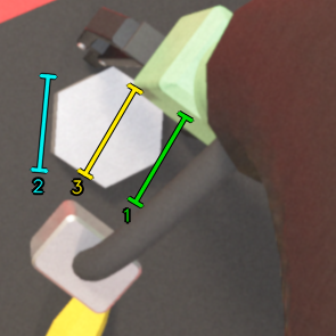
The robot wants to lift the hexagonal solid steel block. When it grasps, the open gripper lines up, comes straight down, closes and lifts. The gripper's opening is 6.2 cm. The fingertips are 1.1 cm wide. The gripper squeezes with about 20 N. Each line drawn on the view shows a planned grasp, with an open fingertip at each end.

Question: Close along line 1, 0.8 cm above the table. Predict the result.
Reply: It slips out as the fingers close.
